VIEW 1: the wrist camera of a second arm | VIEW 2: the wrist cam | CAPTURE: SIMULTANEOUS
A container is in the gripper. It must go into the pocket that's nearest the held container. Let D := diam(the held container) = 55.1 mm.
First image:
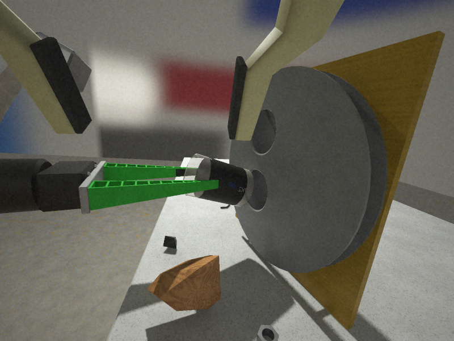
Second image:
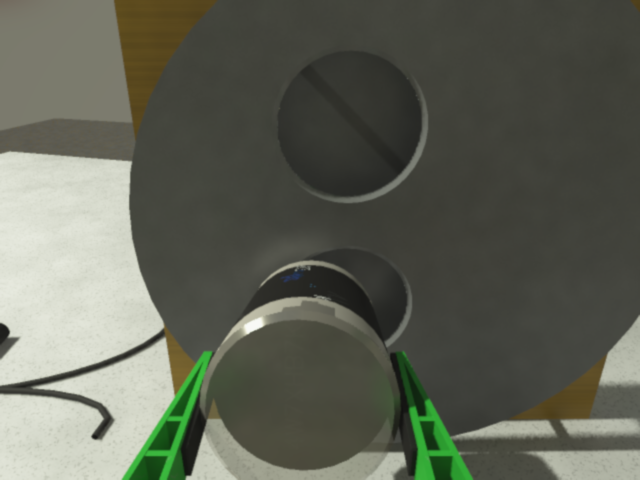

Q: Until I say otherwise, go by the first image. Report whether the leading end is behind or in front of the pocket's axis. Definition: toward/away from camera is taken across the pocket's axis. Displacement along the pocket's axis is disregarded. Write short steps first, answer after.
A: The first image: leading end at x=243, y=188, pocket at x=254, y=189
The second image: leading end at x=311, y=321, pocket at x=345, y=306
Let g be the gap along the axis, d the offset away from the first image's camera, and s the offset downward in the first image
s ≈ -3.9 mm
In the first image it looks 16.2 mm out along the axis: 0.85 g + 0.53 d = 16.2
In the second image it looks -15.3 mm across the axis (right is positive): -0.96 d + 0.27 s = -15.3
Solving: g = 9.8 mm, d = 14.8 mm
Answer: behind

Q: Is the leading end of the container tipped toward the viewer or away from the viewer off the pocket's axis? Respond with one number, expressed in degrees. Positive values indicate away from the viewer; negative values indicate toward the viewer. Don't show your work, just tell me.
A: 5

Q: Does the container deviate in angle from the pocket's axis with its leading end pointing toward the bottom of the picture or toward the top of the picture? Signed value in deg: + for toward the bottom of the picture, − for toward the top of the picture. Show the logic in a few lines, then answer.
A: Leading end at x=243, y=188
50 mm back along its center line: x=212, y=180
If it were straight, that would be at x=211, y=190
The difference has a component of 10.2 px toward the top of the picture
At about 0.74 px/mm, that's 10.2 / 0.74 = 13.8 mm
Its rear end leans asin(13.8 / 50) = 16° that way, so its leading end points toward the bottom of the picture
Answer: 16

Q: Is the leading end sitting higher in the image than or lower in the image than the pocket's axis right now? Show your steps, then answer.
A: Leading end at x=243, y=188, pocket at x=254, y=189
Gap along the axis ≈ 9.9 mm
Pushed straight in, it lands at x=249, y=187
Its miss has a component of 2.7 px toward the top of the picture
Scale that way ≈ 0.69 px/mm
Offset = 2.7 / 0.69 = 3.9 mm
Answer: higher
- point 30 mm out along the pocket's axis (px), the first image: x=235, y=191
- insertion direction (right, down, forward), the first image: [0.91, -0.04, 0.41]
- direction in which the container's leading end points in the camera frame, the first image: [0.86, 0.25, 0.45]
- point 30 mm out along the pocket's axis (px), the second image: x=348, y=346
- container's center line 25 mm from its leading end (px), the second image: x=309, y=340
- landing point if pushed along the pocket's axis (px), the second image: x=312, y=309
